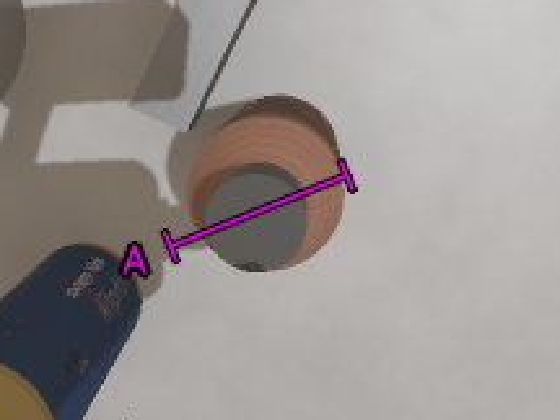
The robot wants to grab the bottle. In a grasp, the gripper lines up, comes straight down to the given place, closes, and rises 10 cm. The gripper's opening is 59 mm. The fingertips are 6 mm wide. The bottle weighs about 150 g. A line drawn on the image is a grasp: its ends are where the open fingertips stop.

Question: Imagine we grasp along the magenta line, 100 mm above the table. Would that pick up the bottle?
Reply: Yes.
